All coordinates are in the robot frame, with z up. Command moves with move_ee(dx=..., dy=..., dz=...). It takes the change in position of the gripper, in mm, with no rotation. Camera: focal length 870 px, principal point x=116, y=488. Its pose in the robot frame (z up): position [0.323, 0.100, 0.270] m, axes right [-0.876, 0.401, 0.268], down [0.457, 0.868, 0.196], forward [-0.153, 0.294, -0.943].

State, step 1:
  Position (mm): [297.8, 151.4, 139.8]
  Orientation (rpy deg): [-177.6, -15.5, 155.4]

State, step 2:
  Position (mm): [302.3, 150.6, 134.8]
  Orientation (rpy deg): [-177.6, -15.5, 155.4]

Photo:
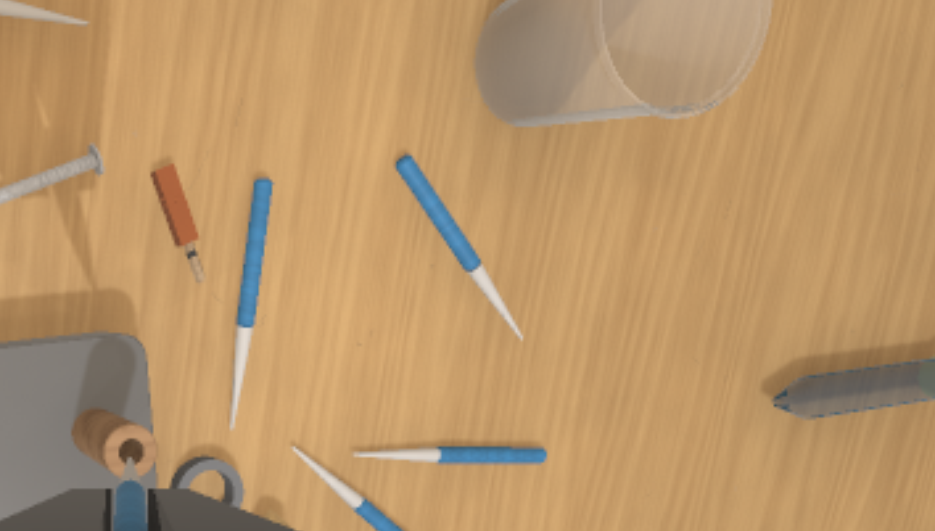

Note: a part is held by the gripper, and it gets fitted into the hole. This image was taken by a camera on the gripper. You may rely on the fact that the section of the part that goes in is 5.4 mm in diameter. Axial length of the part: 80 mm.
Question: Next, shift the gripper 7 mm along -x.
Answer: move_ee(dx=-7.0, dy=0.0, dz=0.0)
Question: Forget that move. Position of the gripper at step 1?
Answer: [297.8, 151.4, 139.8]
